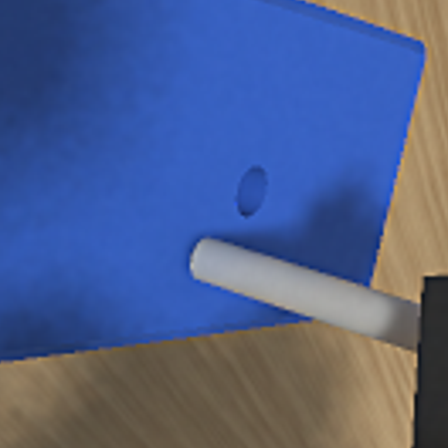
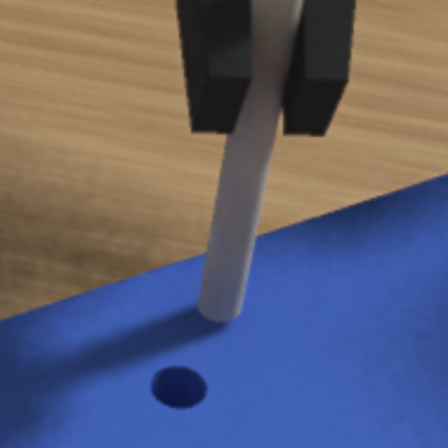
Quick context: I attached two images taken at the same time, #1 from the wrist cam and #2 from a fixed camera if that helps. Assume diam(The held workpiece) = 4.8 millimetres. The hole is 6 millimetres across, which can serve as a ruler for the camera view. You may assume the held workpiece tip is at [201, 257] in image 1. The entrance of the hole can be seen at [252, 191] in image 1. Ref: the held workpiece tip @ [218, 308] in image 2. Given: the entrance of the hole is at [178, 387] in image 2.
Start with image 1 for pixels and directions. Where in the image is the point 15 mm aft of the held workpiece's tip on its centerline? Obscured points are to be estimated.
[316, 295]
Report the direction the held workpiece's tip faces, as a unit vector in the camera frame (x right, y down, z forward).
[-0.90, -0.28, 0.33]
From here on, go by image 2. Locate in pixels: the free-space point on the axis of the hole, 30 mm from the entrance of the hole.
[215, 177]
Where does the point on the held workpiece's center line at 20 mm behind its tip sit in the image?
[244, 171]
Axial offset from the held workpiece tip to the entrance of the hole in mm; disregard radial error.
1.1 mm
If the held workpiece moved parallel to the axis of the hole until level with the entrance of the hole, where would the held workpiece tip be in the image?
[217, 315]
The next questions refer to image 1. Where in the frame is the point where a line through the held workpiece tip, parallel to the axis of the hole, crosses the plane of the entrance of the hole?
[193, 255]
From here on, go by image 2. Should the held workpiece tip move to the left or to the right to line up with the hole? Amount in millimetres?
2.7 mm left
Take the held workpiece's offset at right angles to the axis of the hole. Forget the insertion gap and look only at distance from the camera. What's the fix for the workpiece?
Move it toward the camera.
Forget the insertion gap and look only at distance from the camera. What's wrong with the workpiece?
Too far from the camera.
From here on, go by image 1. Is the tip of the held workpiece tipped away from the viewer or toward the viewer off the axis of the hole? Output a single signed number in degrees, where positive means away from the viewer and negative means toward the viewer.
-0.2
